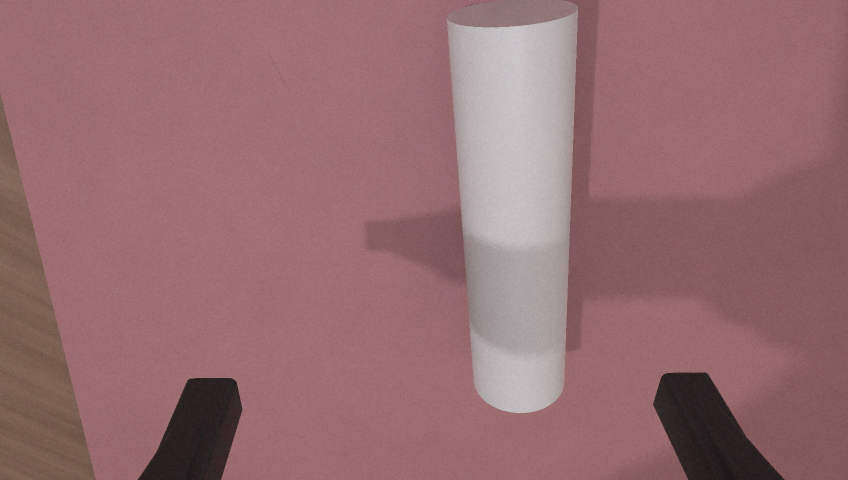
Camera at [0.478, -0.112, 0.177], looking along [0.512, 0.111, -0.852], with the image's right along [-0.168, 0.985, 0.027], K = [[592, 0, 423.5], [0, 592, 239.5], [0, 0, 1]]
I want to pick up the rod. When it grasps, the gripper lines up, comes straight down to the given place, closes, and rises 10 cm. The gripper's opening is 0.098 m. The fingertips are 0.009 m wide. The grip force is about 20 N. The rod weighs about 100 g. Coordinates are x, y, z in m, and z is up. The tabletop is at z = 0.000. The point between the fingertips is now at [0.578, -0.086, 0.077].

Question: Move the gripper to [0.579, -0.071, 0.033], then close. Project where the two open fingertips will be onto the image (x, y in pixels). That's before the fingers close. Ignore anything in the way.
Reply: [326, 291] and [648, 289]

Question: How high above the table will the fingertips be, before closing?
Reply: 0.033 m

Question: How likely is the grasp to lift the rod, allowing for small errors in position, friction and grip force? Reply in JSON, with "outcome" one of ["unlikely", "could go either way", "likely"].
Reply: {"outcome": "unlikely"}

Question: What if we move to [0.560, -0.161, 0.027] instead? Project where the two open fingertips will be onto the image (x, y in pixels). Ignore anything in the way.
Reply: [5, 184] and [362, 183]
